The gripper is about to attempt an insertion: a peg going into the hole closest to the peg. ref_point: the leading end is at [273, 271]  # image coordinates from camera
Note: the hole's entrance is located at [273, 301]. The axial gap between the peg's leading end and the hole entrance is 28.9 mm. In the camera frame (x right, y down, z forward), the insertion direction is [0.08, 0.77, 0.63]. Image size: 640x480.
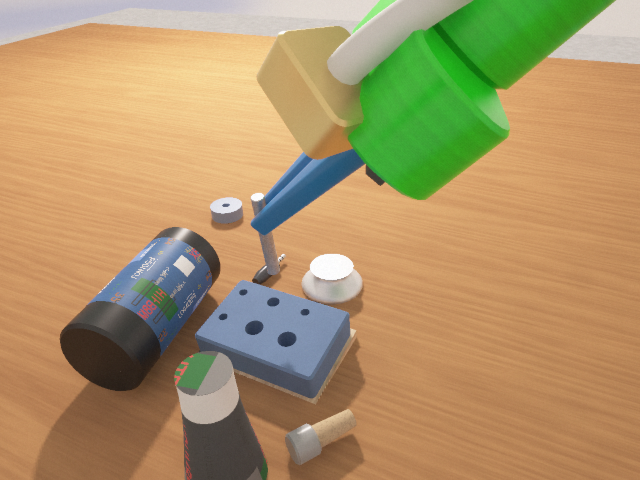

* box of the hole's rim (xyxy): [267, 297, 279, 306]
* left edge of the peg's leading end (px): [268, 272]
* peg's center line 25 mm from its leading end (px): [267, 240]
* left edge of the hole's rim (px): [267, 303]
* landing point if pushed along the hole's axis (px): [279, 303]
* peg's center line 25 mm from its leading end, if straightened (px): [268, 240]

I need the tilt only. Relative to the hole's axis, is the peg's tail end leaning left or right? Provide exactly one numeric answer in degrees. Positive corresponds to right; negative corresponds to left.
-1

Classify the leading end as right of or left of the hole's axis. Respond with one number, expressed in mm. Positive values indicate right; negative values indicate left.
4

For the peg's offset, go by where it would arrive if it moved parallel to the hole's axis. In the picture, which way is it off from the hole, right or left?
right

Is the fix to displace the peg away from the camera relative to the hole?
Yes
